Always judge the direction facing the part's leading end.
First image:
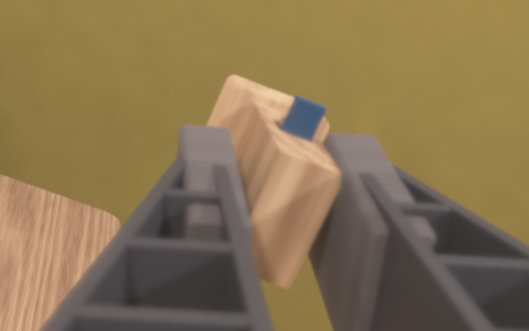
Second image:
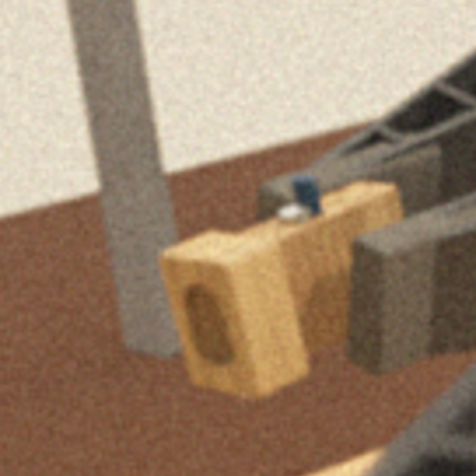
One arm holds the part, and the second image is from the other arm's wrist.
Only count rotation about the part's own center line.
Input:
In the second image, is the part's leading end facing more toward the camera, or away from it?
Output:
Toward
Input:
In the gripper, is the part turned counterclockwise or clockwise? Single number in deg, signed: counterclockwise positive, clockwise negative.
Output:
+18.1
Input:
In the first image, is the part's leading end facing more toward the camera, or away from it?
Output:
Away
